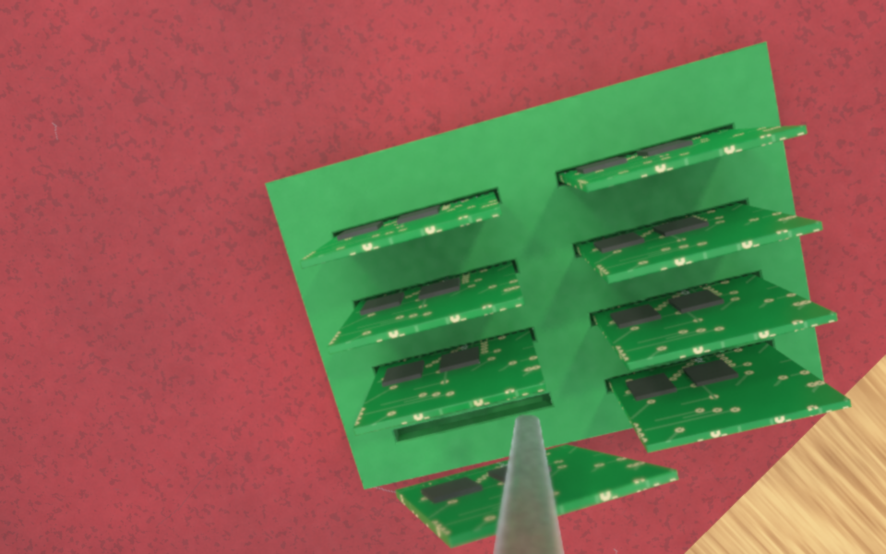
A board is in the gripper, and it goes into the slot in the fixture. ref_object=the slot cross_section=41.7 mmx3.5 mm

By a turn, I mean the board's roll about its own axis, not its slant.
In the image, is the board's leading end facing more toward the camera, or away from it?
away

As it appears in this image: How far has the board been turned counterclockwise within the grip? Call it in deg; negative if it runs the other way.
+4

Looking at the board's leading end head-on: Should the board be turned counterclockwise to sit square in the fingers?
yes

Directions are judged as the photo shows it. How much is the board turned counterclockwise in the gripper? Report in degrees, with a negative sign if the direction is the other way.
+4
